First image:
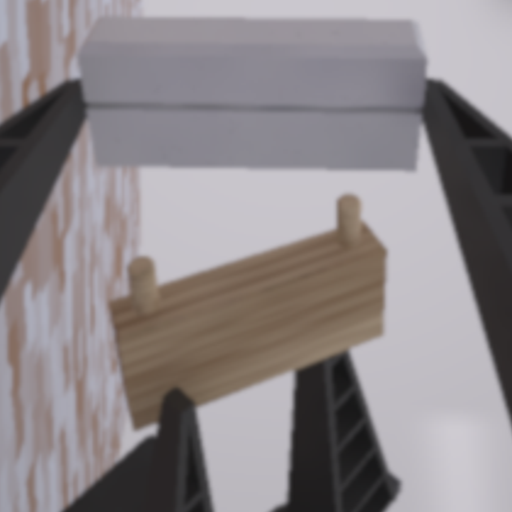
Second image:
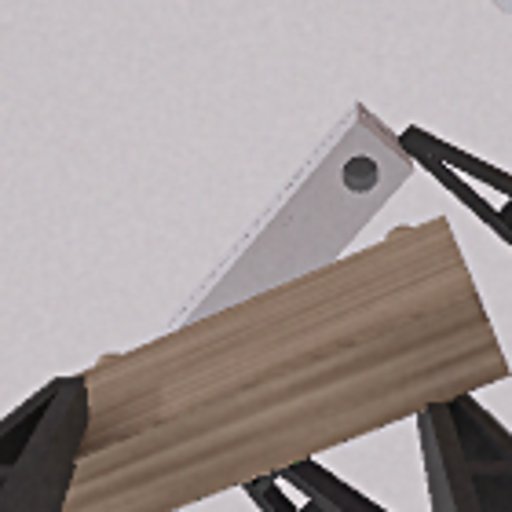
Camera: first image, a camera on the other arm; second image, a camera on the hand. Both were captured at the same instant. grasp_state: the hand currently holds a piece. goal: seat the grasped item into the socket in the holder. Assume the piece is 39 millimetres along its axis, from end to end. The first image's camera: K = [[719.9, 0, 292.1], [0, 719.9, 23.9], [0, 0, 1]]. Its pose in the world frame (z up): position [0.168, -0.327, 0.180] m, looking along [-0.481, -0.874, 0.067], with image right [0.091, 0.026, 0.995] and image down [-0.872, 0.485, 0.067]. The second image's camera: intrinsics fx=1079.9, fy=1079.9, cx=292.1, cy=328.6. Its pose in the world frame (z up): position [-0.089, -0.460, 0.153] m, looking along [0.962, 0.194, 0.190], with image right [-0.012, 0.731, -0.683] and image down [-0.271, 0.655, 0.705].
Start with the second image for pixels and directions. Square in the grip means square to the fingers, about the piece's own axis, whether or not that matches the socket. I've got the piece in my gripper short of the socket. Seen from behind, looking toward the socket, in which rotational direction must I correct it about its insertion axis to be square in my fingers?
Clockwise
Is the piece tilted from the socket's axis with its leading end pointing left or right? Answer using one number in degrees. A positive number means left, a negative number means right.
3.2
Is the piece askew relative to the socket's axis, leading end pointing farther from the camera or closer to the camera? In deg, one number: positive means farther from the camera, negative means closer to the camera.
-2.7
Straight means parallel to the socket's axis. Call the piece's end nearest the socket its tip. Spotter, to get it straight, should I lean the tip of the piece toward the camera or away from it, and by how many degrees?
Away from the camera, 2.7°
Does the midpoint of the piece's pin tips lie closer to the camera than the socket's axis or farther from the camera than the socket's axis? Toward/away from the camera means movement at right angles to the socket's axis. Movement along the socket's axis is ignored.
Closer
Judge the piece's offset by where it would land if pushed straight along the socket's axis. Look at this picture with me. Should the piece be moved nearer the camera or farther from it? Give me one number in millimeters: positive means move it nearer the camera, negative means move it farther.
-3.0 mm
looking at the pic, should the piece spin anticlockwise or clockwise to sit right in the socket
anticlockwise
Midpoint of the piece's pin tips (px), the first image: (250,230)
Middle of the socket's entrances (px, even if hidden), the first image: (257,147)
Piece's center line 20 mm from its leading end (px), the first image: (254,302)
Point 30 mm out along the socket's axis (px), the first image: (261,262)
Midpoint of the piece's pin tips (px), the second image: (255,306)
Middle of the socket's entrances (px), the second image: (268,279)
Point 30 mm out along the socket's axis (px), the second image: (252,343)
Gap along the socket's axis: 23.1 mm
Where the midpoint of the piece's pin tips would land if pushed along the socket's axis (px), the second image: (267,261)
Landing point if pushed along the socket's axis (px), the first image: (246,140)
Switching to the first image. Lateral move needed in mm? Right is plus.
2.0 mm
